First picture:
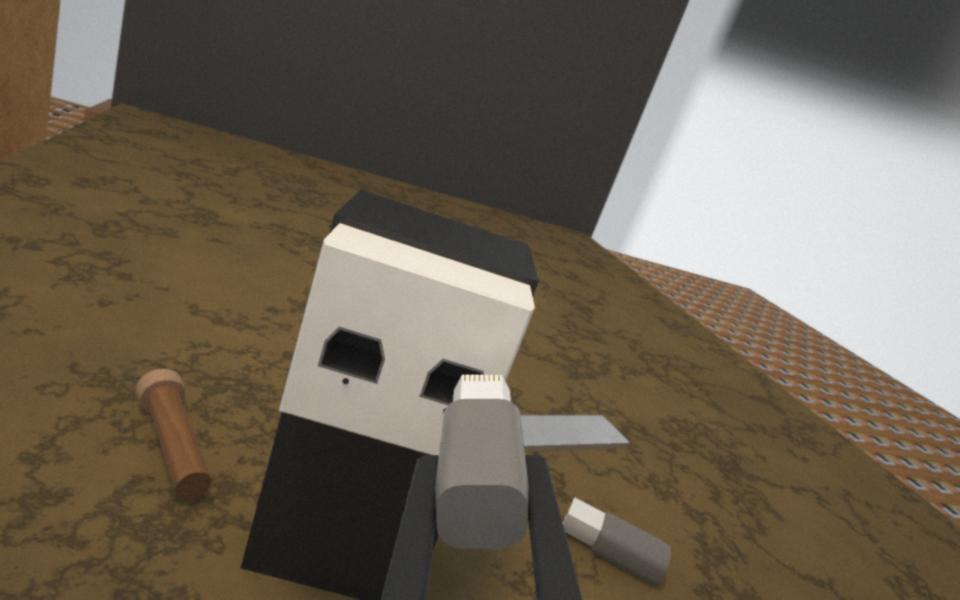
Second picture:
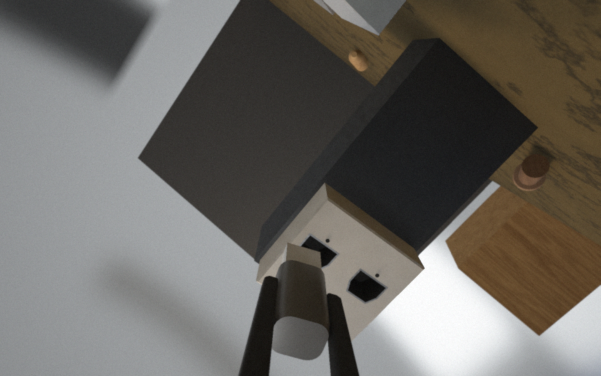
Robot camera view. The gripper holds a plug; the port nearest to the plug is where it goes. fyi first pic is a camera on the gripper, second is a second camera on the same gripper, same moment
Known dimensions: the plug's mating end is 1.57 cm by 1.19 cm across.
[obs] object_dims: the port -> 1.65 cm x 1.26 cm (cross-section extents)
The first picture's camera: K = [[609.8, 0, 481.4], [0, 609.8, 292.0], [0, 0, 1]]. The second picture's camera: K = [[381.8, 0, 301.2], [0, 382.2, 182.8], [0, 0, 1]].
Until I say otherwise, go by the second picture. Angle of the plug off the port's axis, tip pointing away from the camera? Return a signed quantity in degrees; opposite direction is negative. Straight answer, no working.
0
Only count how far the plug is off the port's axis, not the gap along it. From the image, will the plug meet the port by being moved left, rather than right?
No
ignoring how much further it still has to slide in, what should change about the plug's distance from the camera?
make it farther
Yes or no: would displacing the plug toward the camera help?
No
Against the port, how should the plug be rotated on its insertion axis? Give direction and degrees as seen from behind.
Clockwise 19°
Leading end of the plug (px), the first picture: [481, 393]
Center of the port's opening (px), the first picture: [455, 385]
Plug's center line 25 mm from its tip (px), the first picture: [481, 443]
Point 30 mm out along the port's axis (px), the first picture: [450, 442]
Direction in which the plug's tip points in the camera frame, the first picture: [0.00, -0.33, 0.94]
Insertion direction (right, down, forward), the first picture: [0.00, -0.33, 0.94]
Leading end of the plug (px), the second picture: [299, 257]
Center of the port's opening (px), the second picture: [315, 254]
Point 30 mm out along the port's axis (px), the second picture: [318, 291]
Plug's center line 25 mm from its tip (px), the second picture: [299, 290]
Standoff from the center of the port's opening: 6 mm
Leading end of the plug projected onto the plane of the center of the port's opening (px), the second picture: [299, 250]
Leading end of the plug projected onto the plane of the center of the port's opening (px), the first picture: [481, 382]
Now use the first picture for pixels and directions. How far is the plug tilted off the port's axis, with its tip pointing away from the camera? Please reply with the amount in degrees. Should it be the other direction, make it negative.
0
